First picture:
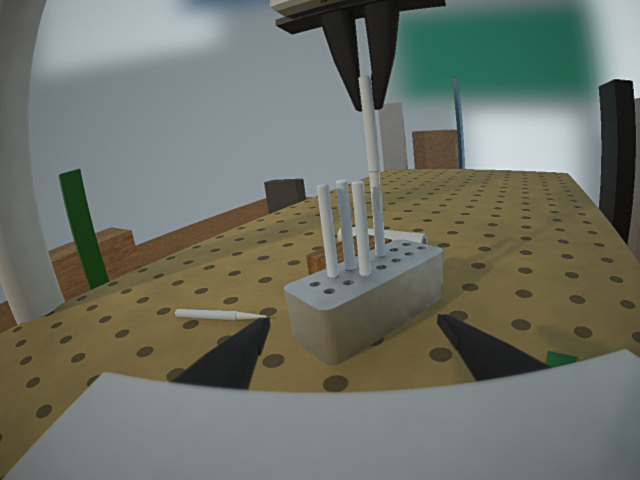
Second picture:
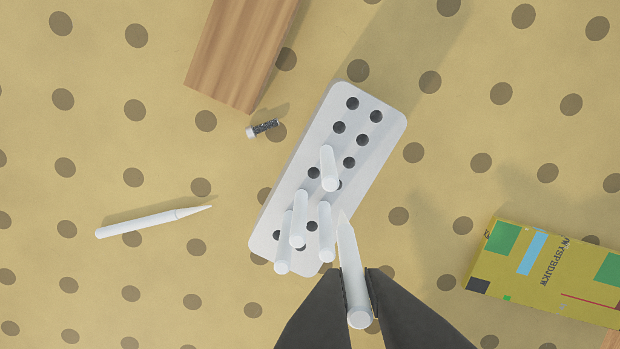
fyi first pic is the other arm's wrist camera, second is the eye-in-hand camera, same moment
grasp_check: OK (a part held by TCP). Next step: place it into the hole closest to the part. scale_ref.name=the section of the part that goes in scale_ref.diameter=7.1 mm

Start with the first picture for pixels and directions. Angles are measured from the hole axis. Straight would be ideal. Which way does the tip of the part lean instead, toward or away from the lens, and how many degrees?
Toward the lens, 2°
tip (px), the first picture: [377, 210]
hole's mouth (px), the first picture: [381, 267]
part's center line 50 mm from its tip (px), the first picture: [371, 135]
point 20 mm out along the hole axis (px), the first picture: [379, 240]
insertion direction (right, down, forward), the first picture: [0.12, 0.94, 0.31]
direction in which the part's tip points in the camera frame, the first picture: [0.11, 0.95, 0.28]
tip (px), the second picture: [341, 210]
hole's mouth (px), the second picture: [336, 184]
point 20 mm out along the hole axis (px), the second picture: [338, 195]
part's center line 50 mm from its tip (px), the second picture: [349, 255]
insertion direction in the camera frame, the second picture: [0.01, -0.29, 0.96]
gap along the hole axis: 41.9 mm
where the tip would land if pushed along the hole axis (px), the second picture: [336, 184]
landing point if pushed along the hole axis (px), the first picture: [381, 267]

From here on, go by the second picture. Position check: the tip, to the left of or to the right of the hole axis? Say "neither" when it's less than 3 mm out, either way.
neither
